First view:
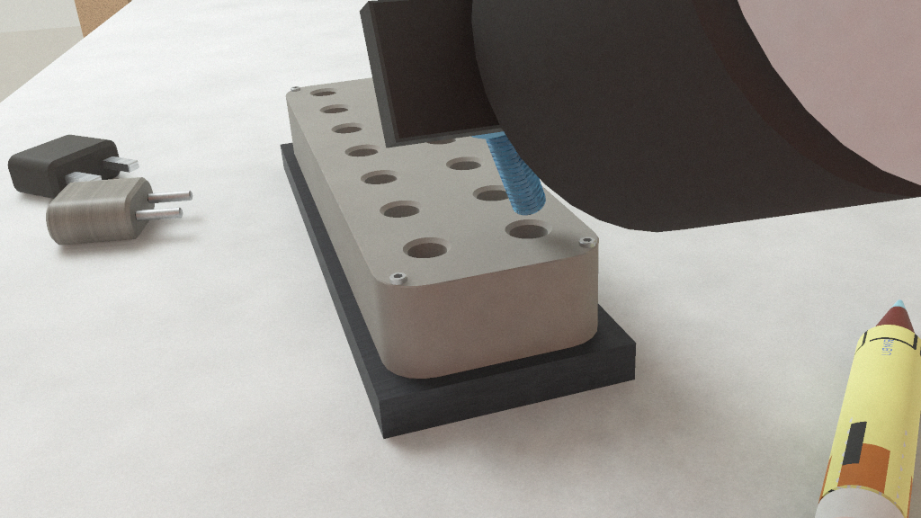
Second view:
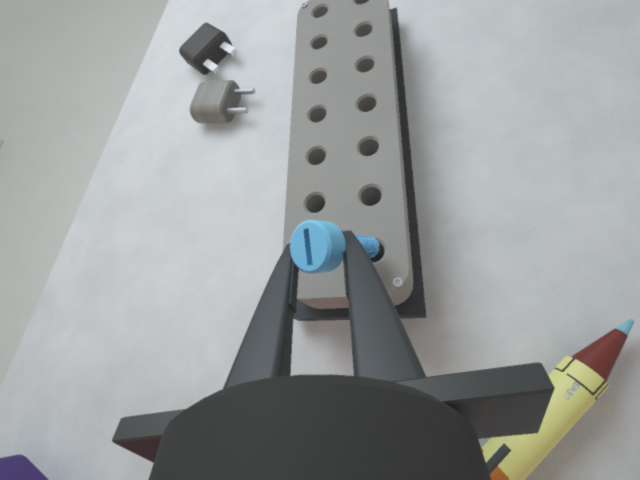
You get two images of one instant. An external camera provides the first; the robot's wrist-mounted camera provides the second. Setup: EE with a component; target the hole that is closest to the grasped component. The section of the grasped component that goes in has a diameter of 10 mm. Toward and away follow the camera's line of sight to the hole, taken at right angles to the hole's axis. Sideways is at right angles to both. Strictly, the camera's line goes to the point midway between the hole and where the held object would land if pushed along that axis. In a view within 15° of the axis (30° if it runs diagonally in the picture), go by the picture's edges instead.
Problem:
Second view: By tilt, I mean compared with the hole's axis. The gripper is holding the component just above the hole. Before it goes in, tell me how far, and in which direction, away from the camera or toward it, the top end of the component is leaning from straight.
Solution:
7 degrees, toward the camera
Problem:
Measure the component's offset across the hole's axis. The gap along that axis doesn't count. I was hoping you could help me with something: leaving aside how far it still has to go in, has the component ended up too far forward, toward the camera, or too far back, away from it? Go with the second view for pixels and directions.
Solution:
forward
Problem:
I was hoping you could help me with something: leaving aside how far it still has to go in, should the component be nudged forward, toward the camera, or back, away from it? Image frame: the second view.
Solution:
back
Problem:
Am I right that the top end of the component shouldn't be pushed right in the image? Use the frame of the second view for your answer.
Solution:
No
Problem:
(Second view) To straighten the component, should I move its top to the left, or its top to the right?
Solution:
Top to the right
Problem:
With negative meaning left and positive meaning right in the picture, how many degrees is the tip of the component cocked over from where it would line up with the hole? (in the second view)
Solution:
26°
